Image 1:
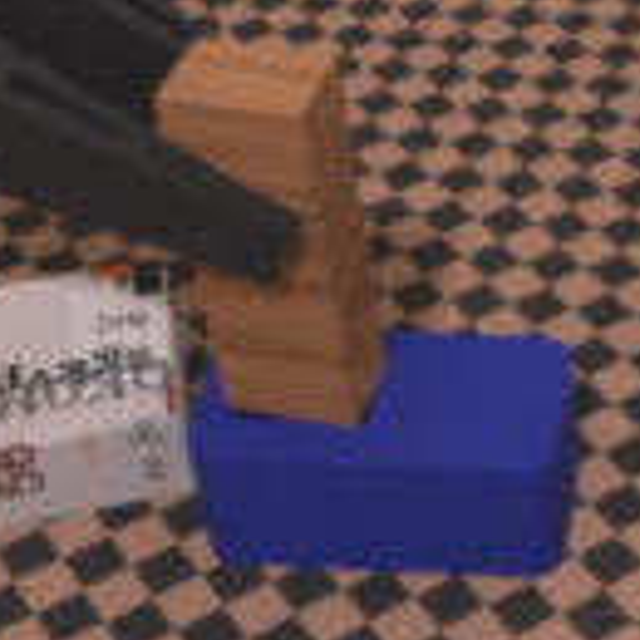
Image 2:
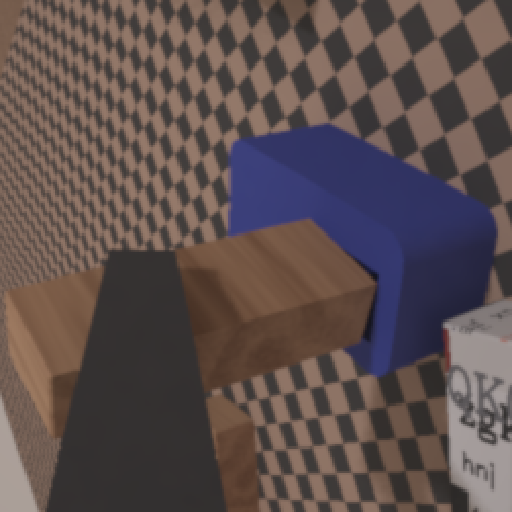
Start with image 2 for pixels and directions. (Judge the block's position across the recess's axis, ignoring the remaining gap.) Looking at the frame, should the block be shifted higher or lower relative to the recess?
Lower
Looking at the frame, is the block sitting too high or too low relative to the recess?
Too high
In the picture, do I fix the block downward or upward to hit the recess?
Fix it downward in the picture.
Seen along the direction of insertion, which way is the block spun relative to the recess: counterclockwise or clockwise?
It's spun clockwise.
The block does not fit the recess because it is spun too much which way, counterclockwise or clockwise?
clockwise
